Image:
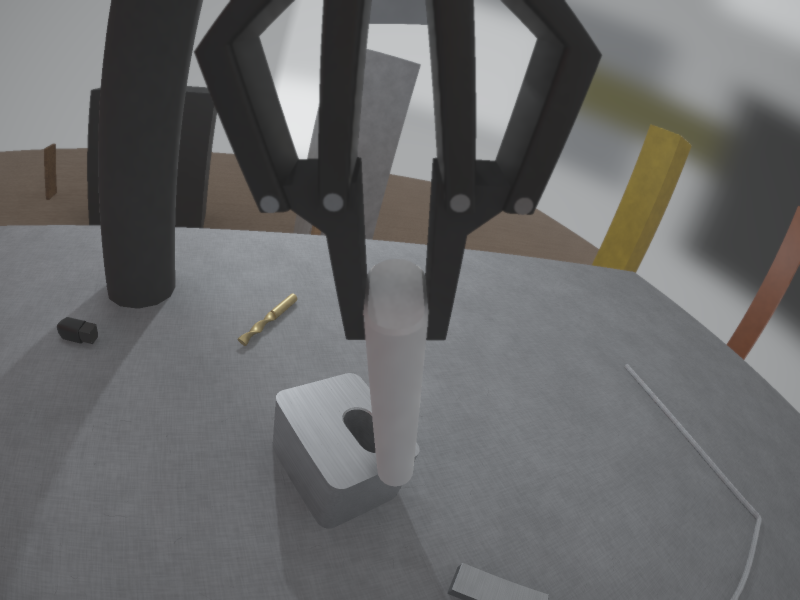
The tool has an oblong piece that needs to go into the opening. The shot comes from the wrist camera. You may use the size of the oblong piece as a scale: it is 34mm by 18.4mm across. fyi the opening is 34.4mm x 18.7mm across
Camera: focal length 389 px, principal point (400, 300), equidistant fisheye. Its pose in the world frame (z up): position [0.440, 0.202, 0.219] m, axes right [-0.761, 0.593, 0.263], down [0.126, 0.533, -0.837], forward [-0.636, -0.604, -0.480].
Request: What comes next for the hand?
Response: Swing the oblong piece's rear end 11 degrees right and 16 degrees farther from the camera, pivoting on its tip. Roll it 36 degrees counterclockwise, as seen from its rear end. Move the oblong piece 20 mm left and 18 mm farther from the camera. Then push it straight in.
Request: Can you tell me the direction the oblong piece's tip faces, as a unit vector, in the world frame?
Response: [-0.33, -0.02, -0.94]
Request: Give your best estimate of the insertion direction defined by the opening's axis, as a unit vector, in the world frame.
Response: [0.00, 0.00, -1.00]
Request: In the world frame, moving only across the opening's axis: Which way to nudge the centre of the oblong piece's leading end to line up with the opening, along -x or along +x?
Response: -x
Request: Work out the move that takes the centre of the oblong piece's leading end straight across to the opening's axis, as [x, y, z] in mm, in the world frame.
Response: [-2.1, -27.2, 0.0]
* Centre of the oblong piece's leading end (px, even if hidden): (395, 457)
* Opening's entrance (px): (367, 429)
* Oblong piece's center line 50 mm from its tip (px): (395, 409)
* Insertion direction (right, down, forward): [-0.26, 0.84, 0.48]
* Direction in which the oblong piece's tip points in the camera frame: [-0.01, 0.74, 0.67]
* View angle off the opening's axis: 42 degrees
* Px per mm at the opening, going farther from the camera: 1.3
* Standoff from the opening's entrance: 7 mm
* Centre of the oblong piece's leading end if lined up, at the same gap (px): (369, 421)
